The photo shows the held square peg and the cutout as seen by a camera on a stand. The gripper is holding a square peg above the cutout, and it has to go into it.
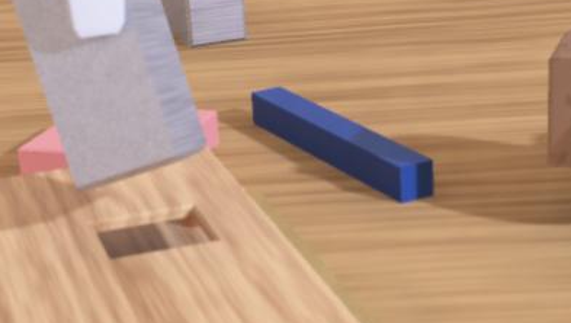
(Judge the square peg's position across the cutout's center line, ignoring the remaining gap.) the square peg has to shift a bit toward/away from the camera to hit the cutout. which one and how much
away, 3.3 mm
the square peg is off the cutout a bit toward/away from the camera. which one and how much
toward, 3.3 mm
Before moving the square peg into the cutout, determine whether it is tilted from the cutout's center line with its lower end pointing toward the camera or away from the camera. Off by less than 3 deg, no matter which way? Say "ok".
Toward
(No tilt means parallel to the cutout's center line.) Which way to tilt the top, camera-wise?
Toward the camera.
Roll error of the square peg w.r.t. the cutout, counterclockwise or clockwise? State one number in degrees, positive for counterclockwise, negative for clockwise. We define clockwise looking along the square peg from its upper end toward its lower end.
-27
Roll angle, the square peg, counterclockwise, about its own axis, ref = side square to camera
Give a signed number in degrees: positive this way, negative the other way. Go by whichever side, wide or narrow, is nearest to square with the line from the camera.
-19
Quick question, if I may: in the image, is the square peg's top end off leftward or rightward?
It is off 12° leftward.
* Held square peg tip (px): [145, 170]
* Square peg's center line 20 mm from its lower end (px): [107, 58]
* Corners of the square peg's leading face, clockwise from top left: [87, 191], [118, 178], [201, 151], [174, 163]
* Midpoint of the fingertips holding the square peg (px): [82, 15]
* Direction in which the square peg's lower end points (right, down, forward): [0.31, 0.94, 0.15]
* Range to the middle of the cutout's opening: 26.1 cm
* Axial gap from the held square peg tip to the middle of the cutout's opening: 12.2 mm
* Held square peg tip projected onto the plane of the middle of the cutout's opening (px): [152, 237]
